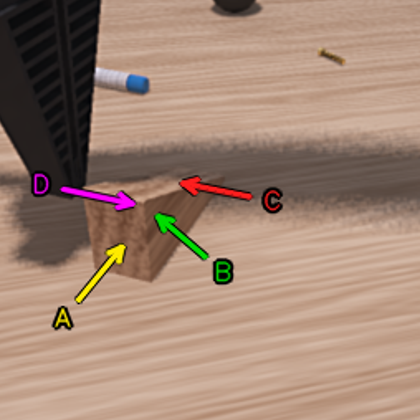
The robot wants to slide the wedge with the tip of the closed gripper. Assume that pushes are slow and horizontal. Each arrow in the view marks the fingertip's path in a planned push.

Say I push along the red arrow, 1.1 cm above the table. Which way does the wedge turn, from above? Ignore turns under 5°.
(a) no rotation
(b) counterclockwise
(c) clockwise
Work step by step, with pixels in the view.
The push goes from (249, 196) to (183, 183).
In the view, it goes mostly left.
The center of mass is at (151, 210). Projected to the push's height, it's at (152, 217).
The push's line passes above the center of mass.
Pushing left, above the center of mass, turns it counterclockwise.
Answer: b
